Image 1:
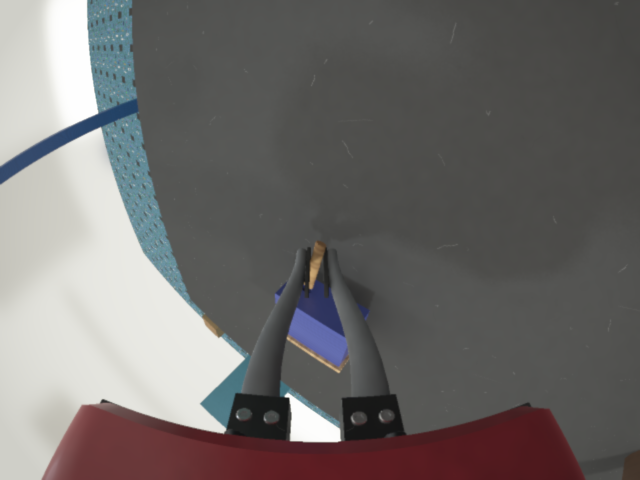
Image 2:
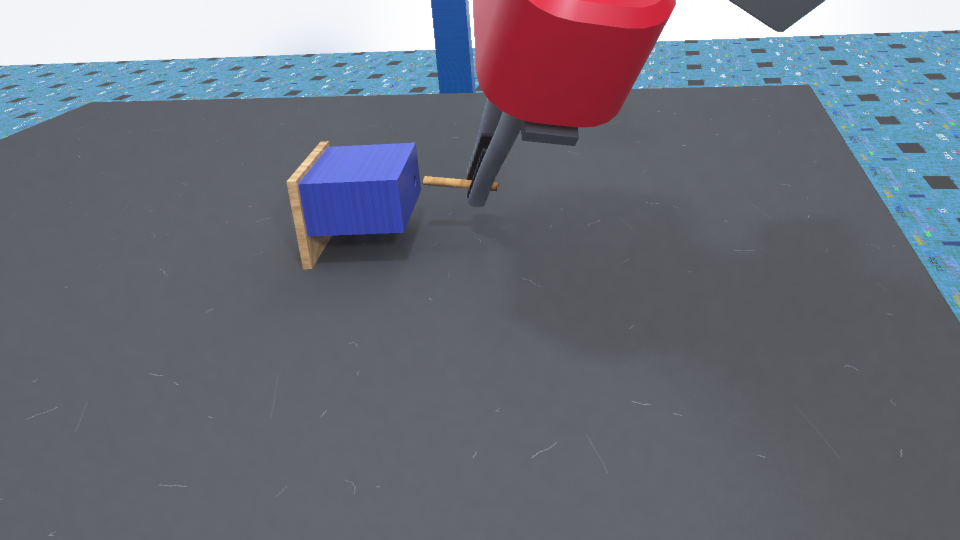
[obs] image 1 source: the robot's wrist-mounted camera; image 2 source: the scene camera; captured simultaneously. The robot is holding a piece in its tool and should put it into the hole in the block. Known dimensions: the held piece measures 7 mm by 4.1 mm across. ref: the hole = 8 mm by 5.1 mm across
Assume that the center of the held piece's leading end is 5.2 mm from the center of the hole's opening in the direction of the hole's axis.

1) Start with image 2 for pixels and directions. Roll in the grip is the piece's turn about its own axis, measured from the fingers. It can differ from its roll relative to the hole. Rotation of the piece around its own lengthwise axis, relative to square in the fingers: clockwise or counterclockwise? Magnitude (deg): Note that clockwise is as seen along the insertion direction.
Hard to tell from this view: somewhere between 40.0° clockwise and 12.0° clockwise. A closer look or another angle would help.
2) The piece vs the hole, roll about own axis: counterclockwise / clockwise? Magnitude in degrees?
Can't tell exactly from this view: somewhere between 10.0° clockwise and 18.0° counterclockwise. A closer look or another angle would help.
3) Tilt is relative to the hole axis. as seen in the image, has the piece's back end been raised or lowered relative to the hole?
it's been lowered.
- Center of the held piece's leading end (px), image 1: (308, 285)
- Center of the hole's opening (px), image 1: (306, 289)
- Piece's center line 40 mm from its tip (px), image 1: (320, 244)
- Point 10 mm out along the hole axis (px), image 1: (307, 280)
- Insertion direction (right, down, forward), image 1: [-0.06, 0.75, 0.66]
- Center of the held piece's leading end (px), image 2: (423, 180)
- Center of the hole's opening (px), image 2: (415, 180)
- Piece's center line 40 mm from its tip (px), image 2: (495, 186)
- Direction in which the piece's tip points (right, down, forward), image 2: [-0.98, -0.10, 0.15]
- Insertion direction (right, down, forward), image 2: [-0.99, 0.03, 0.10]
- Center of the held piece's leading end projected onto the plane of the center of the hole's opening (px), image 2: (414, 180)
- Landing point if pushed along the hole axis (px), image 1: (307, 290)
